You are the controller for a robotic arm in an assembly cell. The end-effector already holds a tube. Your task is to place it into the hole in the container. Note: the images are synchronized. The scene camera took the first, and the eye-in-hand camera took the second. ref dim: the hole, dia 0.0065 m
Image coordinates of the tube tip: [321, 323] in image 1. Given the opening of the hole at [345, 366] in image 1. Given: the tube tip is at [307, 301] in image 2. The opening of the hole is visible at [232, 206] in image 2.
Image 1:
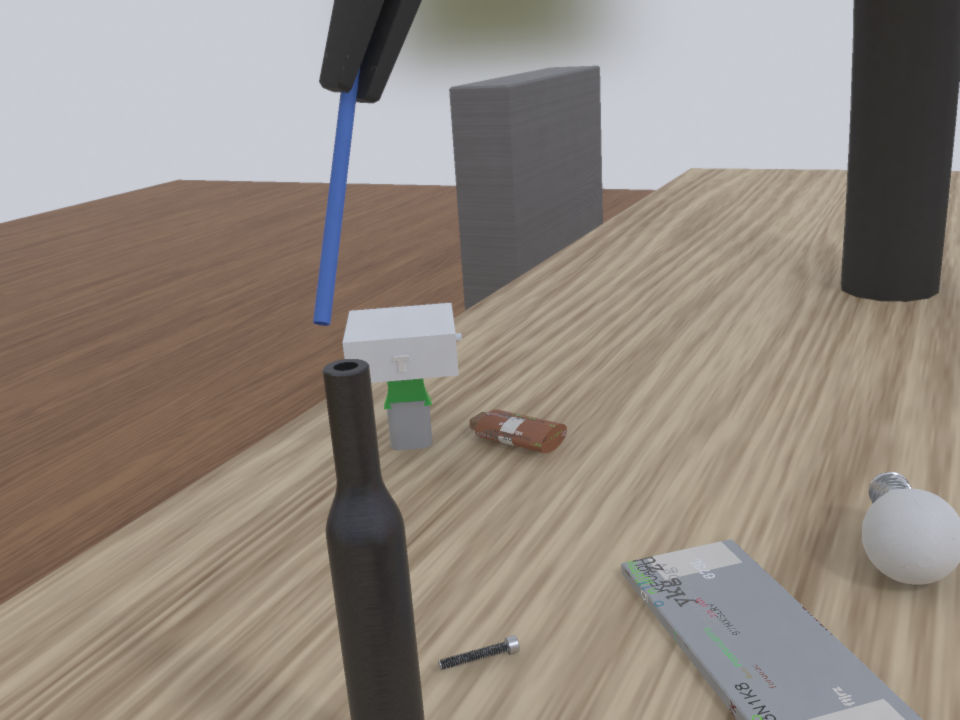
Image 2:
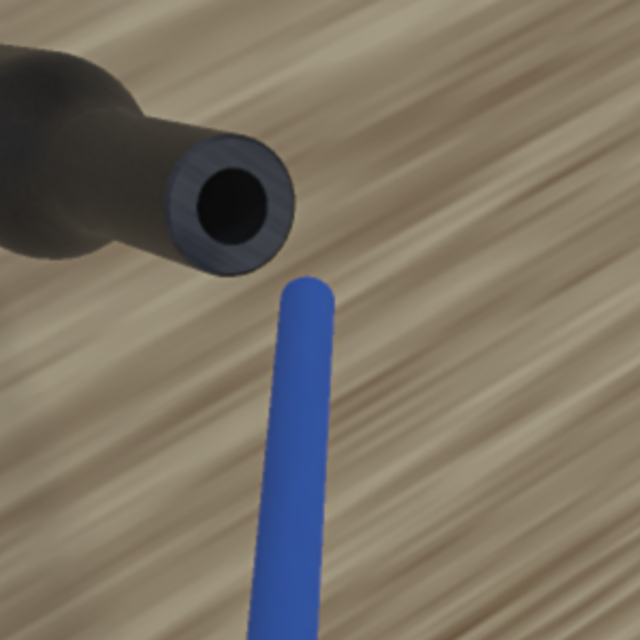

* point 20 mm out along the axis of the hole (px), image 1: [336, 290]
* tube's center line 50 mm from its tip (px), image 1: [343, 141]
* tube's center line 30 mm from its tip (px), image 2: [291, 514]
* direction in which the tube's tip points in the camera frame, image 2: [-0.04, -0.59, 0.81]
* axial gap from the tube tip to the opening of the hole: 11 mm
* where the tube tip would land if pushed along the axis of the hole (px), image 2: [253, 282]
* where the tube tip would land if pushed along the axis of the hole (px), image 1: [326, 362]

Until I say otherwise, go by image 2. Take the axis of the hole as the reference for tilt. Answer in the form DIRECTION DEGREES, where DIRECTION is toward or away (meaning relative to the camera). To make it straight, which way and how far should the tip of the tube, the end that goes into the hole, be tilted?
toward 21

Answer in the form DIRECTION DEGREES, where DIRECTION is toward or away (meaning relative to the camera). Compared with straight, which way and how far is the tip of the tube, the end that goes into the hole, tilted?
away 21

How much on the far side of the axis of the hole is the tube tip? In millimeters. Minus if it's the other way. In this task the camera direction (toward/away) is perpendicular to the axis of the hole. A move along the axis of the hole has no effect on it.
4

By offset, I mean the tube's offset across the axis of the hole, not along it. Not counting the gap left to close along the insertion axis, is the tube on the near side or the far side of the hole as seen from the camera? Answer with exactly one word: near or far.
far

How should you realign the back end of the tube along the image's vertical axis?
Tilt it up

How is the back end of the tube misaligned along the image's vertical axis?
Tilted down

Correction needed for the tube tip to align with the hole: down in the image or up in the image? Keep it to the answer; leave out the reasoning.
up

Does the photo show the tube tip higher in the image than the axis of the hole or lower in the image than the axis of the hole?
lower

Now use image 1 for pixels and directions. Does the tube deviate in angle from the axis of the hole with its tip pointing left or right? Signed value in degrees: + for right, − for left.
-13

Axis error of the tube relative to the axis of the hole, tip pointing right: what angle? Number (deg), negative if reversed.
-13

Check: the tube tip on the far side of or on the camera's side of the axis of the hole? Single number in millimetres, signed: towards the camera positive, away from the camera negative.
-5
